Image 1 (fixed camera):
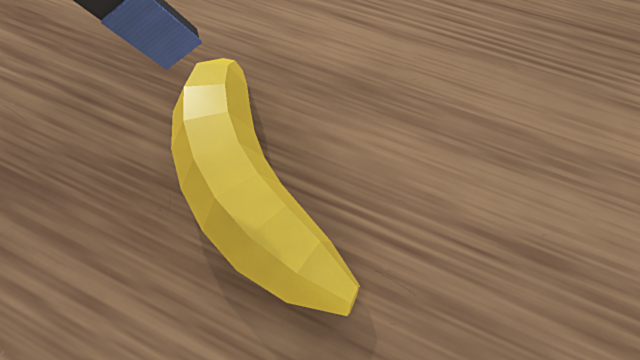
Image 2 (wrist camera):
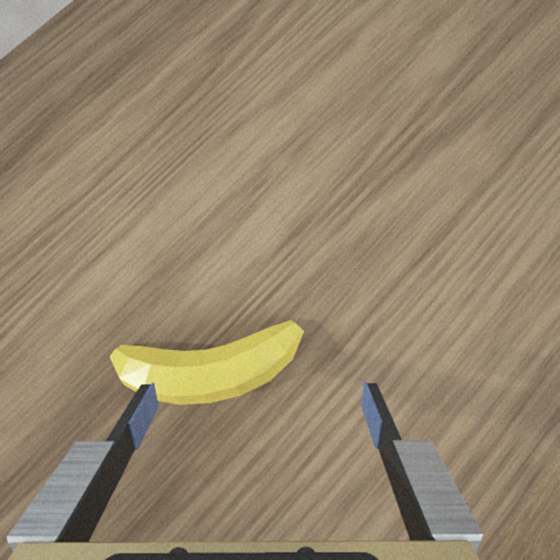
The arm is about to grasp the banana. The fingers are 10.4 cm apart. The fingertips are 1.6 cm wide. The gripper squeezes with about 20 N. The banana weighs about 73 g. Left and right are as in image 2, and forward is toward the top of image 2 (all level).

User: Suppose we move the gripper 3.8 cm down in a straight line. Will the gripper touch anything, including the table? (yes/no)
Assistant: yes
